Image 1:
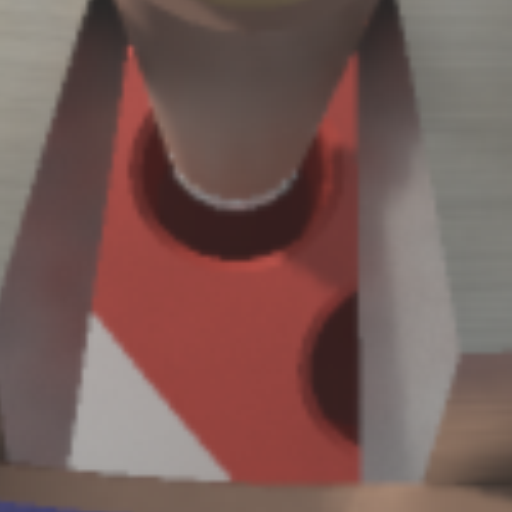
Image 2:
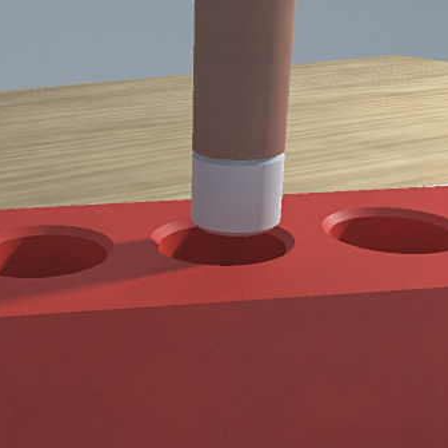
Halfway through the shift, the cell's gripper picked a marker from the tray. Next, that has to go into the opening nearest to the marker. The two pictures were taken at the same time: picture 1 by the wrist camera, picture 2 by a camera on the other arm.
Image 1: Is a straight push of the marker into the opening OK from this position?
Yes. It's lined up and straight, so slide it straight in.
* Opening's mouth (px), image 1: [236, 169]
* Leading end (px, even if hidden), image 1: [236, 146]
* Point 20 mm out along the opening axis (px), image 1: [238, 149]
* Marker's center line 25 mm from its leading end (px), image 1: [238, 117]
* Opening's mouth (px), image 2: [221, 238]
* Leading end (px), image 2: [235, 223]
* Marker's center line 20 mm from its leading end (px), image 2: [239, 111]
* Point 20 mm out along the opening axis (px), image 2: [225, 130]
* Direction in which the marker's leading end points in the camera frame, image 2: [0.02, 0.90, 0.44]
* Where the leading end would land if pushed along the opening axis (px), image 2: [234, 240]
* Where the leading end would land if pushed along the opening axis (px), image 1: [236, 150]

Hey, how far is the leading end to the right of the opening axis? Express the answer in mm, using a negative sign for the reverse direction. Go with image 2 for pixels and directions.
2.3

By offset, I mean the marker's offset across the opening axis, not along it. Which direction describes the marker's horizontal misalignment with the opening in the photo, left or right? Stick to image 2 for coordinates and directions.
Right
